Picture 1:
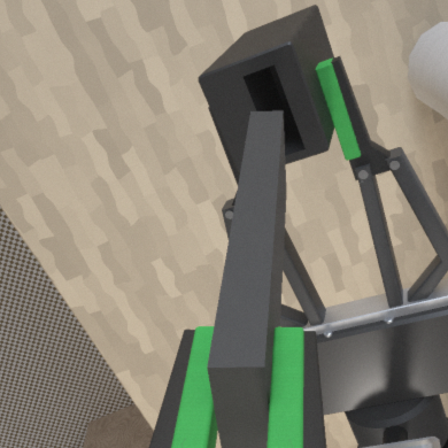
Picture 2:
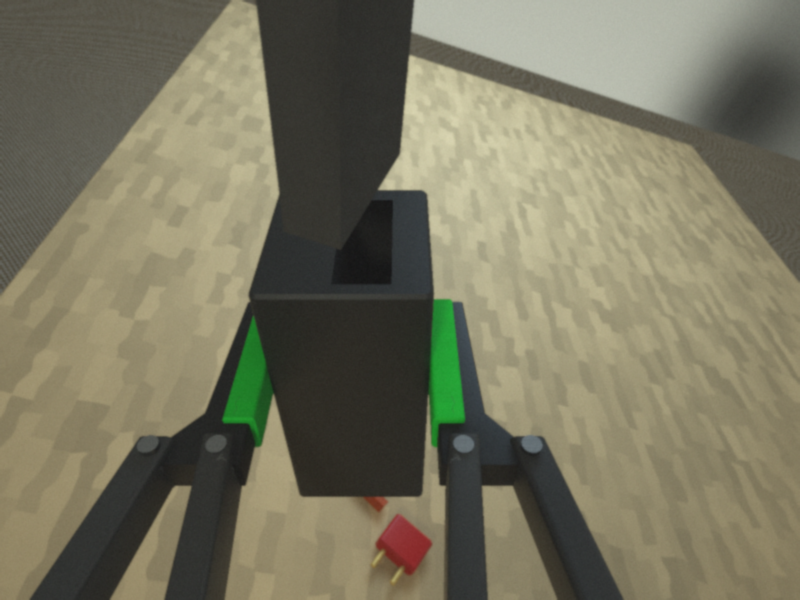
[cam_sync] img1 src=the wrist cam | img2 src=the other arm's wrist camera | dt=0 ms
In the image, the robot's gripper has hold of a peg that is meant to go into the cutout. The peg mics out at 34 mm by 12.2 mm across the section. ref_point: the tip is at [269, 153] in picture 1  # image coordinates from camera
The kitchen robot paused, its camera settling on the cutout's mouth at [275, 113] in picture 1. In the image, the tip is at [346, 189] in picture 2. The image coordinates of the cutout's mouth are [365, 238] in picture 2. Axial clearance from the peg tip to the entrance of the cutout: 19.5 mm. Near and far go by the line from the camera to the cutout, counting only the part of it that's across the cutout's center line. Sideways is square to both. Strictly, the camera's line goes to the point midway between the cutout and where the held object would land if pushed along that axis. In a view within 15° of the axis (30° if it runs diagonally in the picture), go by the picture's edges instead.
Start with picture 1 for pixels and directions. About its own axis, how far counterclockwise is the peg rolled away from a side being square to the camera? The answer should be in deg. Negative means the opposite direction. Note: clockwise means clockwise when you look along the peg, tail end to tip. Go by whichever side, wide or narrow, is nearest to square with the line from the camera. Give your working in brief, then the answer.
Across its tip, its midline runs from [254, 153] to [284, 153]
Square to the camera, that would run from [254, 151] to [284, 155]
So it's rolled about 9° counterclockwise
Final answer: 9

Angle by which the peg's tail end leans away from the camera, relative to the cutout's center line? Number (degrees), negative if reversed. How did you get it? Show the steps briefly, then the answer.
Tip at [269, 153]
50 mm back along its center line: [262, 221]
If it were straight, that would be at [243, 207]
The difference has a component of 4.5 px away from the camera
At about 2.7 px/mm, that's 4.5 / 2.7 = 1.7 mm
Its tail end leans asin(1.7 / 50) = 2° that way, so its tip points toward the camera
Final answer: 2

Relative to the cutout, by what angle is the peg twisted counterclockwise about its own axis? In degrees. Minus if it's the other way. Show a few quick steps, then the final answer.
Across its tip, its midline runs from [254, 153] to [284, 153]
Matched to the cutout, that would run from [255, 158] to [283, 148]
So it's rolled about 19° clockwise
Final answer: -19

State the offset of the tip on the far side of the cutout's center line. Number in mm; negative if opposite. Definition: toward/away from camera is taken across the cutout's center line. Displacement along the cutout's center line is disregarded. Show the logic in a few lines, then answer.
Picture 1: tip at [269, 153], cutout at [275, 113]
Picture 2: tip at [346, 189], cutout at [365, 238]
Let g be the gap along the axis, d the offset away from picture 1's camera, and s the offset to the right in picture 1
s ≈ 5.2 mm
In picture 1 it looks 13.9 mm out along the axis: 0.33 g + 0.94 d - 0.03 s = 13.9
In picture 2 it looks 10.5 mm out along the axis: 0.81 g - 0.35 d - 0.47 s = 10.5
Solving: g = 19.5 mm, d = 8.1 mm
Final answer: 8.1

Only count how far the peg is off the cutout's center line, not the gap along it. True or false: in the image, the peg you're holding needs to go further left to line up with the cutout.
True
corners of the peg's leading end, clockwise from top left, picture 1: [250, 111], [283, 110], [286, 191], [257, 192]
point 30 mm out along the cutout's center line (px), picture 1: [261, 138]
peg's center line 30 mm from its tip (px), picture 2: [347, 51]
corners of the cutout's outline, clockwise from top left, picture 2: [343, 199], [393, 199], [391, 284], [330, 284]
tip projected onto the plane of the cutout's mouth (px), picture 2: [352, 261]
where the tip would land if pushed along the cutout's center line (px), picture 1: [277, 137]
